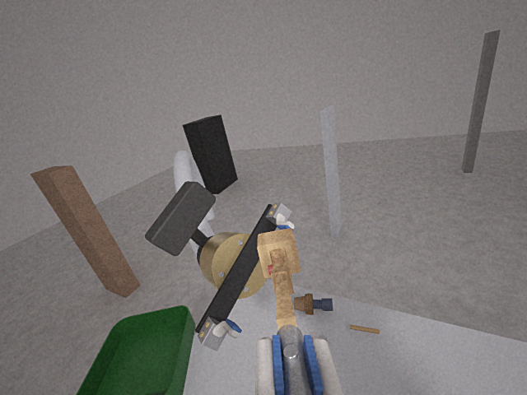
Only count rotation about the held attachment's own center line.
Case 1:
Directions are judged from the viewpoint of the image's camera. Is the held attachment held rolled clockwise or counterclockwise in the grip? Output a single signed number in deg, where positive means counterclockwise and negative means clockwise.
12
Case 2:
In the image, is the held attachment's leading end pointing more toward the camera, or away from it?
away
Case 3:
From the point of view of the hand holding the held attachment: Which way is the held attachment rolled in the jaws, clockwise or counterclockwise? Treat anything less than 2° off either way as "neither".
counterclockwise
